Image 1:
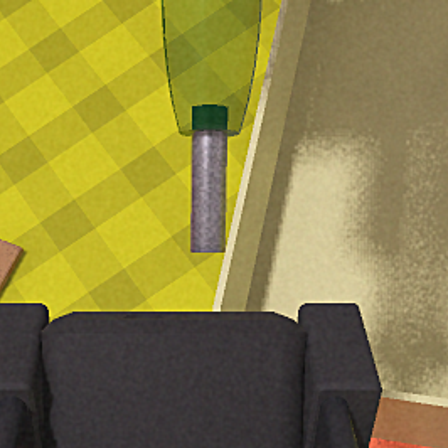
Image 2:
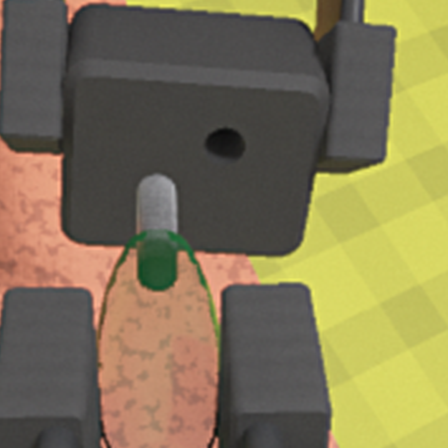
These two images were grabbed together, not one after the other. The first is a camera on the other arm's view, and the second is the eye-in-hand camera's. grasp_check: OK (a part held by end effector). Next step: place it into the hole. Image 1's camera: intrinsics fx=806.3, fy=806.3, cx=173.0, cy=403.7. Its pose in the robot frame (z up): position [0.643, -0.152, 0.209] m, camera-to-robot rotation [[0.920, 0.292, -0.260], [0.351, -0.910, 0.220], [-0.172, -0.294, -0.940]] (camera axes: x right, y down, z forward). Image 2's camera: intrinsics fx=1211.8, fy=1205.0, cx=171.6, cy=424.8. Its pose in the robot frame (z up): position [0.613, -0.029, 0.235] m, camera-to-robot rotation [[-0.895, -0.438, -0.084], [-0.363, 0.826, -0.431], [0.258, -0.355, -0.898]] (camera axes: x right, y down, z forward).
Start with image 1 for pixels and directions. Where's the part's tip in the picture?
x=207, y=252
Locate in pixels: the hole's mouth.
x=143, y=316
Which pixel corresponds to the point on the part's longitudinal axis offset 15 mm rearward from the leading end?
x=209, y=128
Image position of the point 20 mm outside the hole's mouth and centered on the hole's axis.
x=142, y=150
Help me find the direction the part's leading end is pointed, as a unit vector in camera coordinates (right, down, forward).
[-0.01, 0.98, 0.18]
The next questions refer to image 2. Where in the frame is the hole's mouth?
x=224, y=146
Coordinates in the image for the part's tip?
x=156, y=191
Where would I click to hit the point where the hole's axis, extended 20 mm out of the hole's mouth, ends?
x=234, y=238
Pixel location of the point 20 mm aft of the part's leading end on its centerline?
x=157, y=288
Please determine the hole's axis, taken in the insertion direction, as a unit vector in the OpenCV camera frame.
[-0.02, -0.66, 0.75]
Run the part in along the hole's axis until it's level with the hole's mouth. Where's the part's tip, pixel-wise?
x=155, y=157
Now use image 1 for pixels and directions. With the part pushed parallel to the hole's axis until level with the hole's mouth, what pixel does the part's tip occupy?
x=207, y=315
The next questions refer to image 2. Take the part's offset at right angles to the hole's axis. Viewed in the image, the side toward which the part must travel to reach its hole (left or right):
Right
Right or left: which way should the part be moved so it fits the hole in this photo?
right
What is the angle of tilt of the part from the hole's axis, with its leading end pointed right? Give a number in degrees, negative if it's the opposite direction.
0
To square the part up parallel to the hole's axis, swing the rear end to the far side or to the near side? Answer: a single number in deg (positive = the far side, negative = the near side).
1
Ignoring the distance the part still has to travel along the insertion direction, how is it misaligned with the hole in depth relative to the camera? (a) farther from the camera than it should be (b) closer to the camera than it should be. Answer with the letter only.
a
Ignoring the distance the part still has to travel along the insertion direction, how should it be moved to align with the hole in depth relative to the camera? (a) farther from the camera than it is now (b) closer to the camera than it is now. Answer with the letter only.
b
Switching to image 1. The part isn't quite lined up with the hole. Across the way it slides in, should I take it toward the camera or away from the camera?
toward
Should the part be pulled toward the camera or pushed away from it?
pulled
